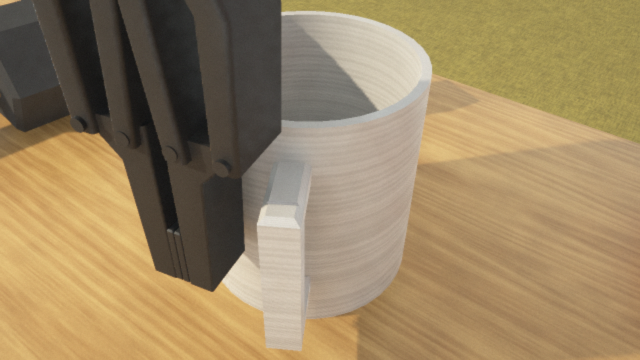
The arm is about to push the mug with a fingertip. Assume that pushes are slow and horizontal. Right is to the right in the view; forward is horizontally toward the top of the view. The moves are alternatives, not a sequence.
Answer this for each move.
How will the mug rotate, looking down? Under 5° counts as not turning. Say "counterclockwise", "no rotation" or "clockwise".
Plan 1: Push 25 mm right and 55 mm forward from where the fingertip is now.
clockwise
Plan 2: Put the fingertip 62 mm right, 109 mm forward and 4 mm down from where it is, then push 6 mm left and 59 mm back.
clockwise
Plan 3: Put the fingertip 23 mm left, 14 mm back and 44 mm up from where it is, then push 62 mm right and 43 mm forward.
counterclockwise
